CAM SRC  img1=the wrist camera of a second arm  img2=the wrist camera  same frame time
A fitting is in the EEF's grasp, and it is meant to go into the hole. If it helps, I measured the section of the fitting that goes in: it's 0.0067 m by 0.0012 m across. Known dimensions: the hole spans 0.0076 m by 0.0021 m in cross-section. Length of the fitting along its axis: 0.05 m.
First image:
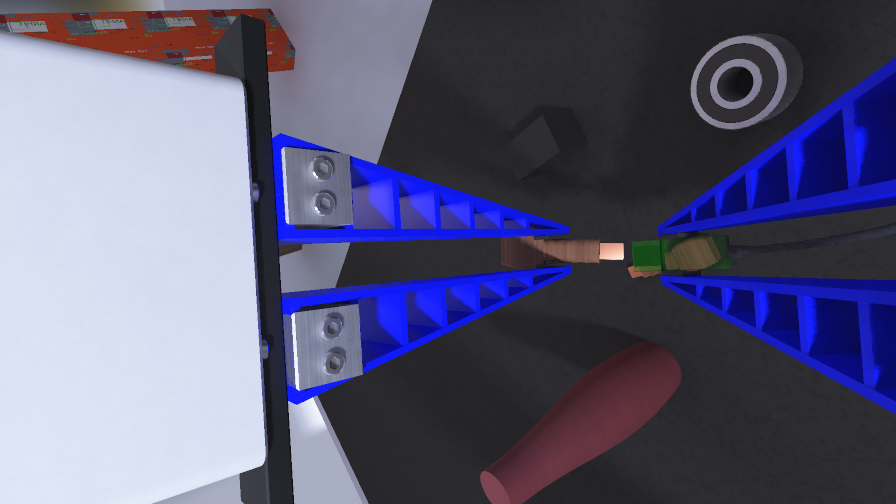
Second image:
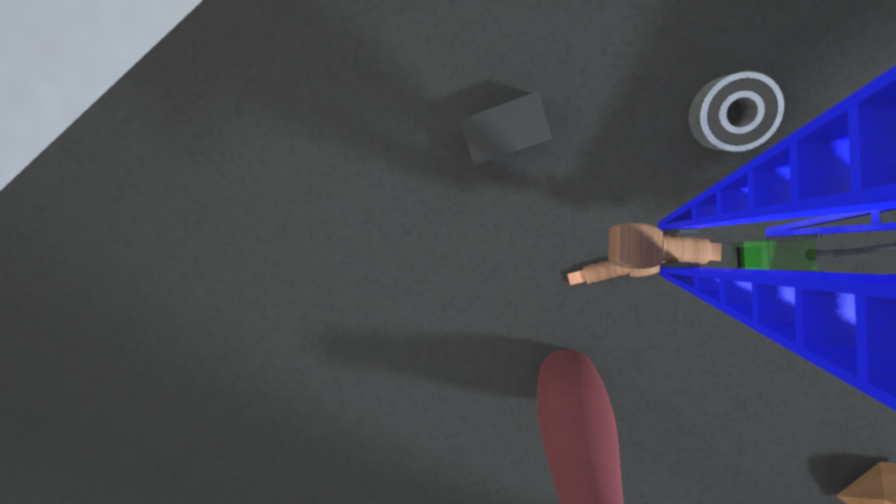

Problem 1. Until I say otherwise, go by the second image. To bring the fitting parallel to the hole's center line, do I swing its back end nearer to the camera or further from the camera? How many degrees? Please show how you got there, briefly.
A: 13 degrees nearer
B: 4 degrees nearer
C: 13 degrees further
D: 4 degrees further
Tip at (719, 252)
30 mm back along its center line: (659, 247)
If it were straight, that would be at (646, 254)
The difference has a component of 10.8 px nearer to the camera
At about 1.61 px/mm, that's 10.8 / 1.61 = 6.7 mm
Its back end leans asin(6.7 / 30) = 13° that way, so its tip points further from the camera
=> C
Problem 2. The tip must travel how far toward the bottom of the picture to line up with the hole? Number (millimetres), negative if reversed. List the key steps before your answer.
Tip at (719, 252), hole at (738, 257)
Gap along the axis ≈ 5.1 mm
Pushed straight in, it lands at (732, 251)
Its miss has a component of 6.1 px toward the top of the picture
Scale that way ≈ 2.66 px/mm
Offset = 6.1 / 2.66 = 2.3 mm
=> 2.3
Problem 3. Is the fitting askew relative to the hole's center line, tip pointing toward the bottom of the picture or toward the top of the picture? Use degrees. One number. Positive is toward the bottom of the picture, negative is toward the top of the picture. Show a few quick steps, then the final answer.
Tip at (719, 252)
30 mm back along its center line: (659, 247)
If it were straight, that would be at (646, 254)
The difference has a component of 6.2 px toward the top of the picture
At about 2.76 px/mm, that's 6.2 / 2.76 = 2.2 mm
Its back end leans asin(2.2 / 30) = 4° that way, so its tip points toward the bottom of the picture
=> 4
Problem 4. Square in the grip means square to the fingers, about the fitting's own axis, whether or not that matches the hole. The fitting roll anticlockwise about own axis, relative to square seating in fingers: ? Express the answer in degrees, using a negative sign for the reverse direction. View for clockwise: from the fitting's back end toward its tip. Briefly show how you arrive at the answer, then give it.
Across its tip, its midline runs from (719, 260) to (720, 243)
Square in the fingers, that would run from (719, 260) to (720, 243)
So it's rolled about 0°
=> 0
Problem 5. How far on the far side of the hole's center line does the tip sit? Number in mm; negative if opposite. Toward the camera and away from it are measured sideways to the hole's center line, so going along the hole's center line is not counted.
2.9
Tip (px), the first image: (623, 251)
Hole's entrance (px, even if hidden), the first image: (635, 256)
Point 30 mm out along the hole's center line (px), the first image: (561, 260)
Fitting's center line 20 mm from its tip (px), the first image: (571, 250)
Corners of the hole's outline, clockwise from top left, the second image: (735, 247), (739, 247), (740, 267), (736, 267)
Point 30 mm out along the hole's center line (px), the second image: (664, 260)
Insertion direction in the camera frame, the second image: [0.99, -0.03, 0.15]
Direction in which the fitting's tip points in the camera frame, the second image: [0.93, 0.05, 0.36]
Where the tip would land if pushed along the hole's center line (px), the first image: (636, 250)
